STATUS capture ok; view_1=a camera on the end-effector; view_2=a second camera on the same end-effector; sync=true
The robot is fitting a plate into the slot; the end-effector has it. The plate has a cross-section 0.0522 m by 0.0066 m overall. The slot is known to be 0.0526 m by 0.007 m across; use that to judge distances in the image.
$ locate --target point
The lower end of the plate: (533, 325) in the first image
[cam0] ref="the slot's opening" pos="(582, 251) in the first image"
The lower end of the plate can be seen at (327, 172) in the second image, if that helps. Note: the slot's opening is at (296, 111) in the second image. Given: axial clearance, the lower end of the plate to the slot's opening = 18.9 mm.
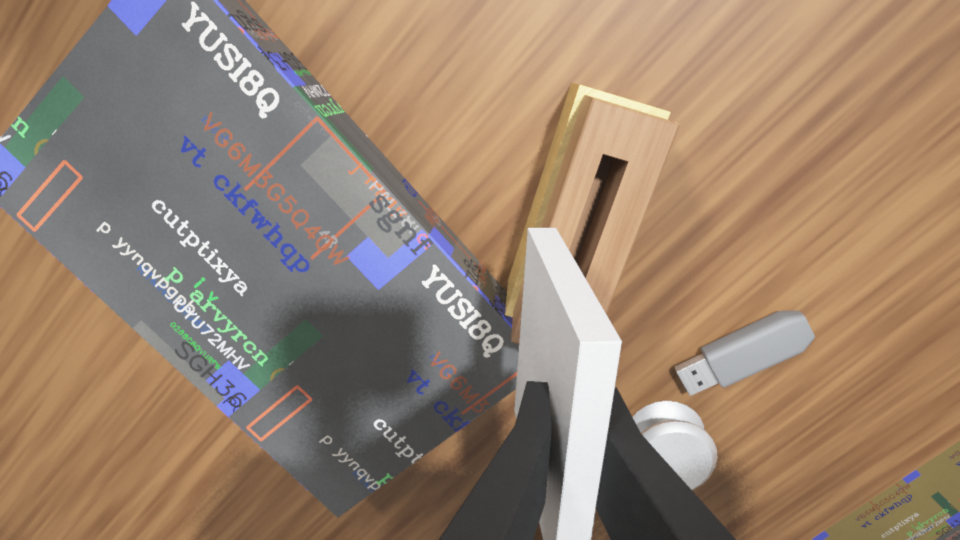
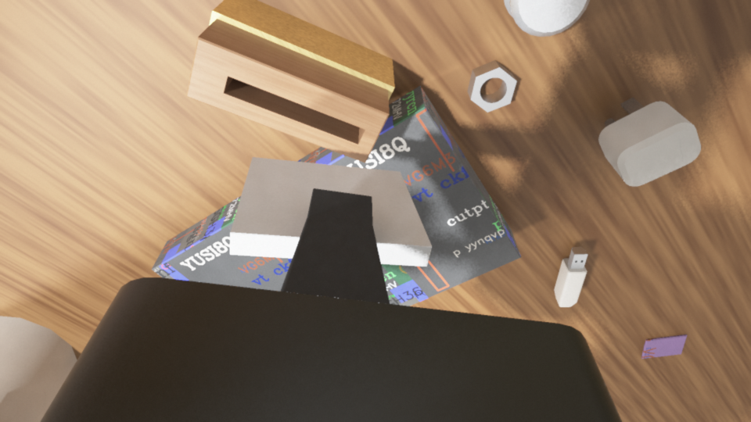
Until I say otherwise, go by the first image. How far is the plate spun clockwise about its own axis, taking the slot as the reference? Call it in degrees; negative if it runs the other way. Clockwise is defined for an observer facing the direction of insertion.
-14
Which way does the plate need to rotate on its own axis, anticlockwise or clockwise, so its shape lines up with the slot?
Clockwise
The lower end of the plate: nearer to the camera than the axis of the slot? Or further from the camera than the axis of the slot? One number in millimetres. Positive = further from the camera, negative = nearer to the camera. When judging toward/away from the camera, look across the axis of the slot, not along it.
11.6
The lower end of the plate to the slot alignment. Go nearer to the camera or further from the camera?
Nearer
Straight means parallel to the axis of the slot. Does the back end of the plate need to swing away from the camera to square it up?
No
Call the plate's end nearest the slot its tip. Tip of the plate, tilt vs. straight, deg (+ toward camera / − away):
8°
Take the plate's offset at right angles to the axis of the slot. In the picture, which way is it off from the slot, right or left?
left
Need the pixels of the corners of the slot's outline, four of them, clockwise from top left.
(602, 153), (628, 161), (563, 338), (540, 331)
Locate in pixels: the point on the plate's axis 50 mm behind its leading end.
(581, 467)
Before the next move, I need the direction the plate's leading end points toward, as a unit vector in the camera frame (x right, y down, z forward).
[-0.09, -0.41, 0.91]
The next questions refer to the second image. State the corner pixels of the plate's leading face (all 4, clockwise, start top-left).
(252, 156), (400, 171), (396, 187), (251, 174)
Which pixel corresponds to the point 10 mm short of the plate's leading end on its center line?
(328, 184)
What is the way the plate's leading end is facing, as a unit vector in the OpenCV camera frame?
[-0.12, -0.47, 0.87]
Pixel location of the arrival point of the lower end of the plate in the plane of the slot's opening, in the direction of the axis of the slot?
(331, 146)
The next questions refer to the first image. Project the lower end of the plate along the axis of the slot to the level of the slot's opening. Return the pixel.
(532, 298)
